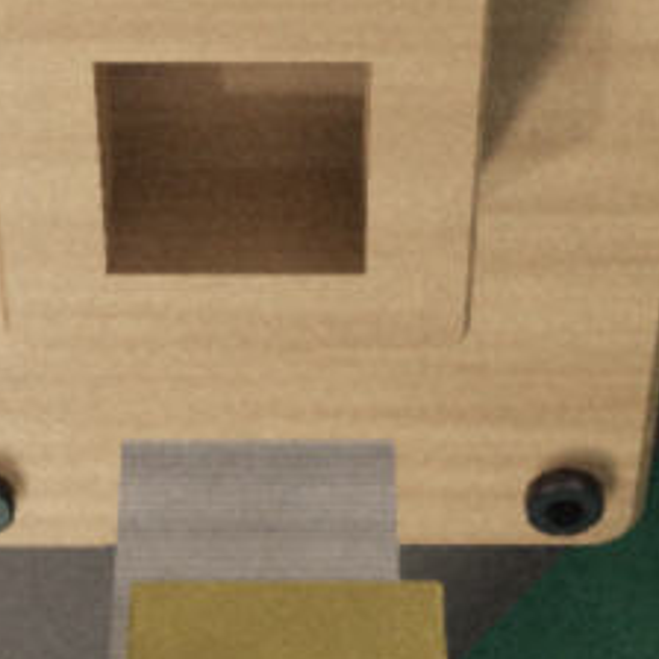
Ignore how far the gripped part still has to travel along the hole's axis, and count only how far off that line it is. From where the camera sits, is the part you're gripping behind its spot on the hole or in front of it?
Behind
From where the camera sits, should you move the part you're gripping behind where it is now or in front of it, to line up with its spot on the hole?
In front
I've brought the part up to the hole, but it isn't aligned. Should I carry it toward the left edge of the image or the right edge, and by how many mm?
The left edge, 1.5 mm
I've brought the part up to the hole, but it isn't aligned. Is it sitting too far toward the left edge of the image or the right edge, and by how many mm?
The right edge, 1.5 mm
